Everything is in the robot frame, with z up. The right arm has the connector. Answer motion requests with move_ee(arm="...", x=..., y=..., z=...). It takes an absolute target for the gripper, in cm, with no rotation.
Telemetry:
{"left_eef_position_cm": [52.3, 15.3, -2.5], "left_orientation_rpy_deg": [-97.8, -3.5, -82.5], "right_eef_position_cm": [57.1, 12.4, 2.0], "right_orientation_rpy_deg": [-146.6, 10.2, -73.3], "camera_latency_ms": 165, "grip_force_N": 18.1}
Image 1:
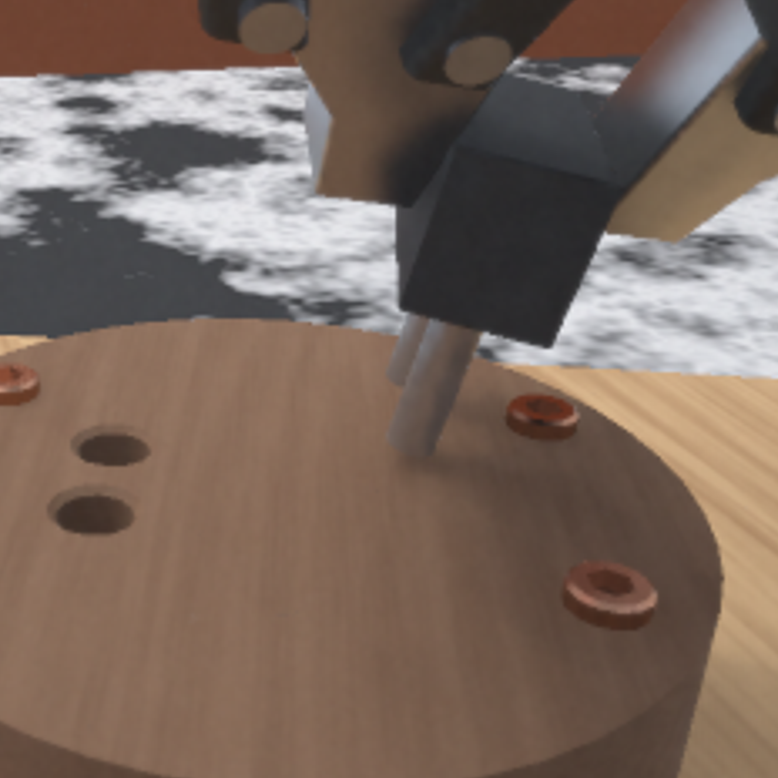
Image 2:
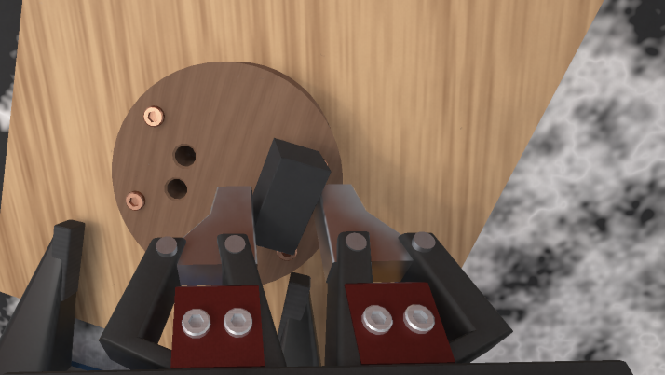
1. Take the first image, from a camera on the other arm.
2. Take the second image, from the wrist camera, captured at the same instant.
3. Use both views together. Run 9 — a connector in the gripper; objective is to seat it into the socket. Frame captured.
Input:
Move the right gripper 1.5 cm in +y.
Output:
move_ee(arm="right", x=57.1, y=13.9, z=2.0)
